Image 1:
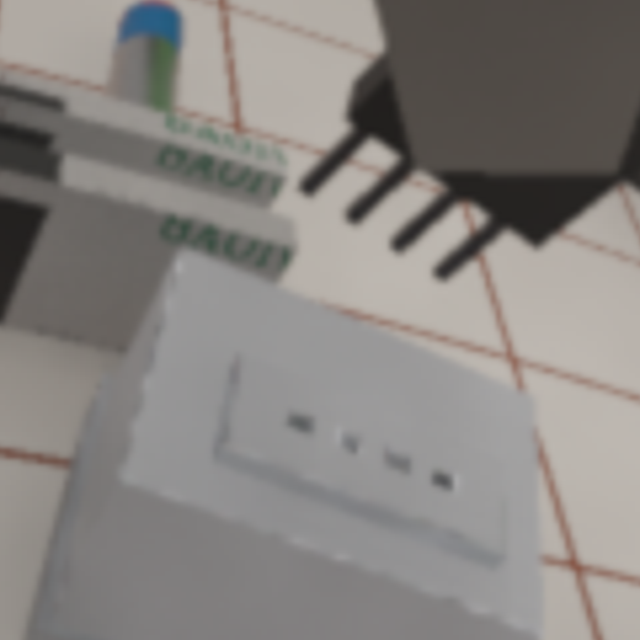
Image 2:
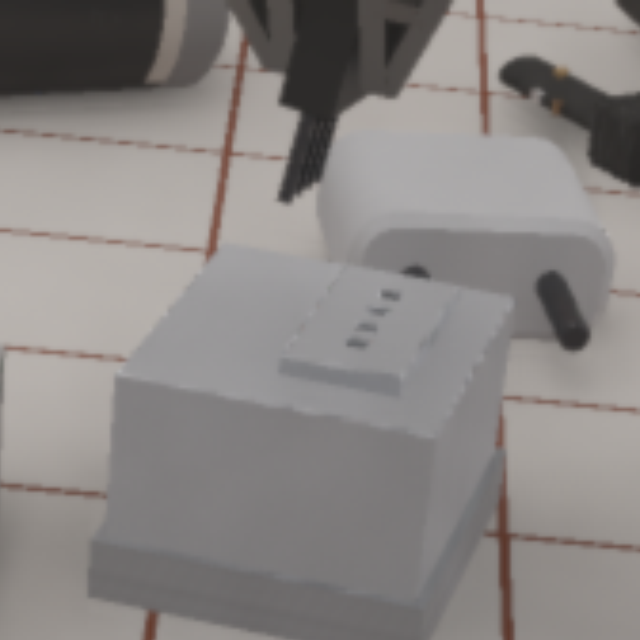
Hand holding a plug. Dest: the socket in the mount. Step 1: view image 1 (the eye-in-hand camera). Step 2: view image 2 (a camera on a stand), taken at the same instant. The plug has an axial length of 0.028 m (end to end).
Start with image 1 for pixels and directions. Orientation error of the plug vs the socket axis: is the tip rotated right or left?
left

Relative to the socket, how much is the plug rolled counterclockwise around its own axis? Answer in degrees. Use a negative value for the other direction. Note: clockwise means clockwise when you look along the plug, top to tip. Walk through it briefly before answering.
Across its tip, its midline runs from (297, 185) to (445, 279)
Matched to the socket, that would run from (297, 184) to (445, 280)
So it's rolled about 1° counterclockwise
So: 1

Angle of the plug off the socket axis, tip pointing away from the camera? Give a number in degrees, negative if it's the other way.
5

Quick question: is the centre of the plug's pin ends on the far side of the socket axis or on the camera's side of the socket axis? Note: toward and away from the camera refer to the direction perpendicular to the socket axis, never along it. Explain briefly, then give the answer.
Image 1: tip at (373, 232), socket at (373, 450)
Image 2: tip at (299, 190), socket at (372, 318)
Let g be the gap along the axis, d the offset away from image 1's camera, and s the offset to the right in image 1
s ≈ -11.2 mm
In image 1 it looks 16.3 mm out along the axis: 0.81 g + 0.59 d + 0.03 s = 16.3
In image 2 it looks -9.6 mm across the axis (right is positive): -0.89 d + 0.46 s = -9.6
Solving: g = 16.9 mm, d = 5.0 mm
So: far side
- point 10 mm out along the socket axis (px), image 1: (424, 377)
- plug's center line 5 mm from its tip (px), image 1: (408, 200)
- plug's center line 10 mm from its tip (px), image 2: (324, 101)
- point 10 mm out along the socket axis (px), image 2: (382, 235)
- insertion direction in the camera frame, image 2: [-0.09, 0.83, 0.56]
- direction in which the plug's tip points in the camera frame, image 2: [-0.27, 0.87, 0.42]
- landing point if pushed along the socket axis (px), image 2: (285, 335)
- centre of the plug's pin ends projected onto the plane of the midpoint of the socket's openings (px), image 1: (291, 363)

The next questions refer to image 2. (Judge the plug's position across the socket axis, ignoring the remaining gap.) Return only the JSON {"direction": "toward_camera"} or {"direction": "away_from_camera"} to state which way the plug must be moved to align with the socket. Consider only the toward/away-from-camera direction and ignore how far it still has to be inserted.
{"direction": "away_from_camera"}
